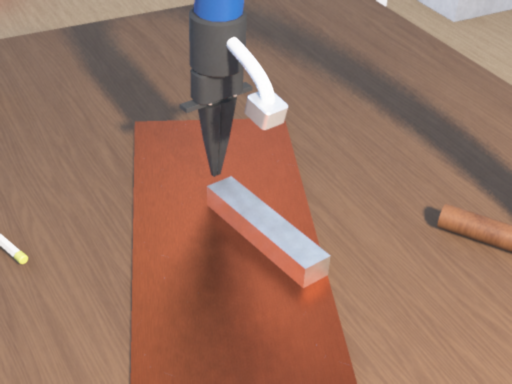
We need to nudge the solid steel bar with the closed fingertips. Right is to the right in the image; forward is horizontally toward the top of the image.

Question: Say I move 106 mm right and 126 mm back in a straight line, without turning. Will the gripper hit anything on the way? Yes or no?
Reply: Yes
